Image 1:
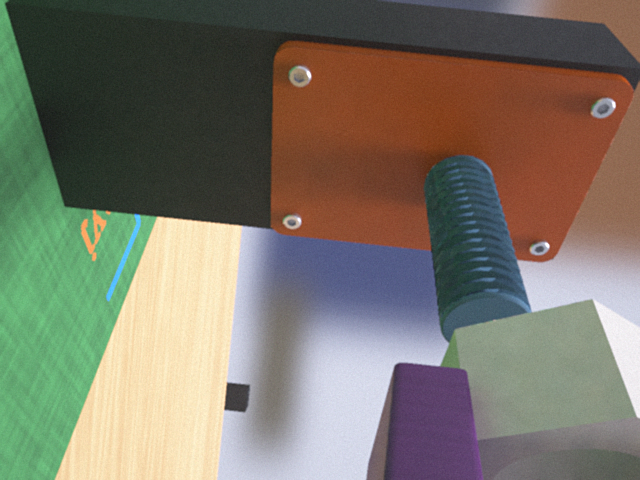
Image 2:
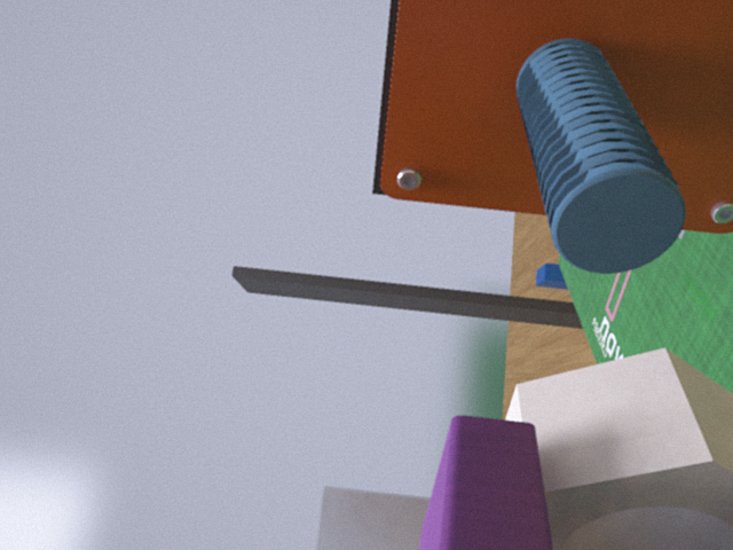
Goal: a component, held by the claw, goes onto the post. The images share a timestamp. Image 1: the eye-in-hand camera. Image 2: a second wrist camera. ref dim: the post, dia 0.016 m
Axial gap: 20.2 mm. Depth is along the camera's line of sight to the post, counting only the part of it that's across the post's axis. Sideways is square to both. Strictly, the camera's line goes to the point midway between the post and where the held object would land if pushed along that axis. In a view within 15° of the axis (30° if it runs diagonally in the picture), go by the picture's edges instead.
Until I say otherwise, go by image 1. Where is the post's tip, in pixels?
[486, 327]

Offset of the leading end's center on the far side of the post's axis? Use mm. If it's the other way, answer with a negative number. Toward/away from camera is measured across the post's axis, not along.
-13.9

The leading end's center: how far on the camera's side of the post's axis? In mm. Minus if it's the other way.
13.9

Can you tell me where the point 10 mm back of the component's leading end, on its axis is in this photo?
[562, 450]

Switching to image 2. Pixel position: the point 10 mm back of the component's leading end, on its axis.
[639, 523]

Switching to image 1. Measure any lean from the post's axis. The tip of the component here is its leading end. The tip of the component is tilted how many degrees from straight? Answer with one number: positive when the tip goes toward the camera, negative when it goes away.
+4°

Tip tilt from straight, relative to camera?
4° toward the camera.

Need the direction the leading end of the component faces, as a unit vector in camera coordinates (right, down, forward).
[0.06, -0.70, 0.71]

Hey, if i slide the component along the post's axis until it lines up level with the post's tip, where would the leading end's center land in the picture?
[512, 262]

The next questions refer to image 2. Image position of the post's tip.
[618, 227]

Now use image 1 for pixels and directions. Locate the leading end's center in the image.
[542, 372]

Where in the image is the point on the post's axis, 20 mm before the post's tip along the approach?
[507, 434]

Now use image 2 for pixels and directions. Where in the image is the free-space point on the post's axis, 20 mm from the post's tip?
[666, 348]

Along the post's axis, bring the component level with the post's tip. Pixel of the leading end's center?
[582, 317]

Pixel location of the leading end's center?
[616, 442]
